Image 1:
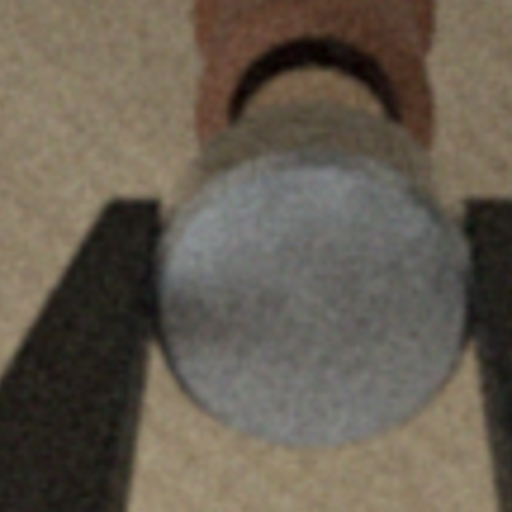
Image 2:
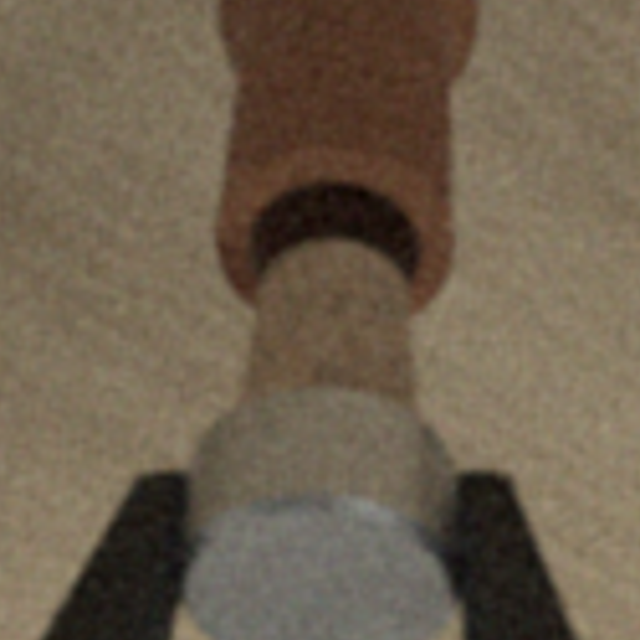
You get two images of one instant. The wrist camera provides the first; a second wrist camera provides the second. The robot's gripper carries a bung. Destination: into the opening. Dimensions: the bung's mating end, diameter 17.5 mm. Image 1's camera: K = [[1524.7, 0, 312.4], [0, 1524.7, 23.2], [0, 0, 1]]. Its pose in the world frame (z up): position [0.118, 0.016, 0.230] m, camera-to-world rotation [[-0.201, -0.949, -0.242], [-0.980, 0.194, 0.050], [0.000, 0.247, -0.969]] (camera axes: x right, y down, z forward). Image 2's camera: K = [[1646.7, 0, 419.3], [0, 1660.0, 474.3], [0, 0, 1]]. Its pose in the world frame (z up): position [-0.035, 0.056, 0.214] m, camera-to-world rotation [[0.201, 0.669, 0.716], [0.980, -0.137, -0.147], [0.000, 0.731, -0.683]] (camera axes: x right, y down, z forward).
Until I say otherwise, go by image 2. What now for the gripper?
It's lined up and straight, so push it straight in.

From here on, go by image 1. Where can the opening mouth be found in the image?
(315, 120)

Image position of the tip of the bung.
(313, 142)

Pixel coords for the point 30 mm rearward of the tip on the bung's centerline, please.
(312, 264)

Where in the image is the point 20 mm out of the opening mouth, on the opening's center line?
(315, 188)

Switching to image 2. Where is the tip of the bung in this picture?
(334, 299)

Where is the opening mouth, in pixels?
(334, 251)

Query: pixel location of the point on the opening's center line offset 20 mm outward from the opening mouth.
(327, 386)

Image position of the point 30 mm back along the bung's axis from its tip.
(322, 523)

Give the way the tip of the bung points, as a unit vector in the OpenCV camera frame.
[0.00, -0.73, 0.68]

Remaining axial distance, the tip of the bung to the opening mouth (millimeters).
7.3 mm

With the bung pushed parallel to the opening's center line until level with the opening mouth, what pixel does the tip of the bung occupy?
(336, 252)

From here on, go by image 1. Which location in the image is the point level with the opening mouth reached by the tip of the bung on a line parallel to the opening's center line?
(313, 119)

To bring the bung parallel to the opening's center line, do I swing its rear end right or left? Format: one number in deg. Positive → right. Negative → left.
0
